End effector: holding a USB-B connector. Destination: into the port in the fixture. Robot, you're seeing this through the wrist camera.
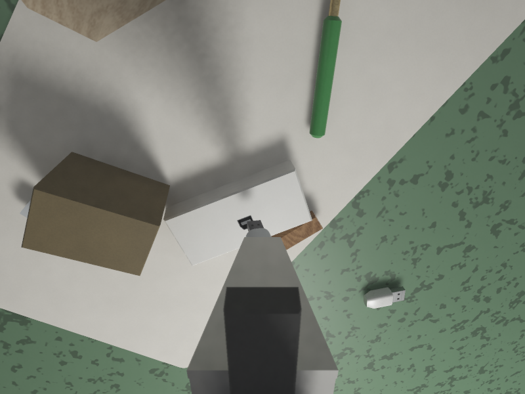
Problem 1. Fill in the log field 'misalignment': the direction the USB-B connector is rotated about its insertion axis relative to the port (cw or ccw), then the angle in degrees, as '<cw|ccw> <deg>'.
cw 19
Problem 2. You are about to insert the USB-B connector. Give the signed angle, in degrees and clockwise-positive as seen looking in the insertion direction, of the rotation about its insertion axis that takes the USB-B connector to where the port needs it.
-19°
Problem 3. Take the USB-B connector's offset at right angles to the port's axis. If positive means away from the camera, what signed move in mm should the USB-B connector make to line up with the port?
+5.7 mm
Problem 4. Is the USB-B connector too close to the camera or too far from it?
Too close
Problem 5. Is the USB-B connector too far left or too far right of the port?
right
